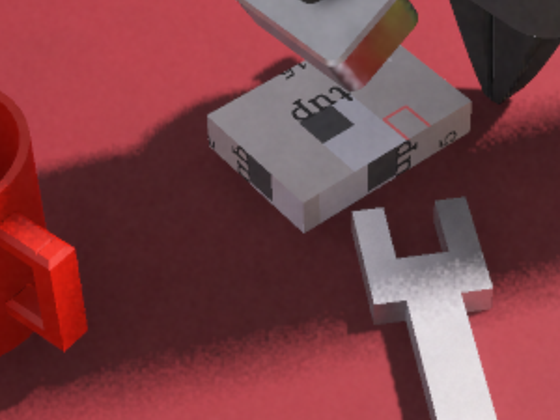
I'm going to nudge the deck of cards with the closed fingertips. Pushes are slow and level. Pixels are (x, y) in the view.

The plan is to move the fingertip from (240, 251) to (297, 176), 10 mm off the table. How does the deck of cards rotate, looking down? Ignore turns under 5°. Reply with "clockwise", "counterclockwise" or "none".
none
